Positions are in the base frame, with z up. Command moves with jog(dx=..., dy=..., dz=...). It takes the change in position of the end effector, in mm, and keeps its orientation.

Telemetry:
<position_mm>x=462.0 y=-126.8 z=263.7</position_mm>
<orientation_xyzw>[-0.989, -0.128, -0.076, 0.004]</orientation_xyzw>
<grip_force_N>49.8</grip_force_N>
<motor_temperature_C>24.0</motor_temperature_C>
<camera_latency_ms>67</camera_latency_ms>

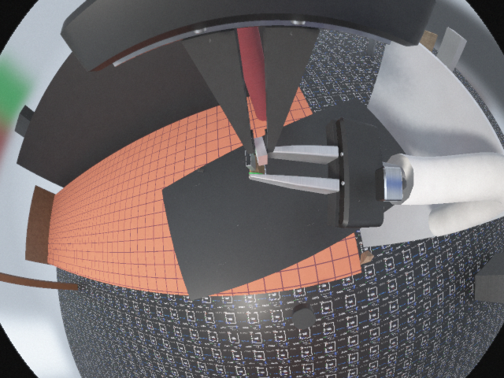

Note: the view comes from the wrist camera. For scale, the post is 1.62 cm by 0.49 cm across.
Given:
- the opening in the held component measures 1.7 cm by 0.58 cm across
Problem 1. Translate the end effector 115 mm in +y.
jog(dx=0.0, dy=115.0, dz=0.0)

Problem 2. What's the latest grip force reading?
49.8 N
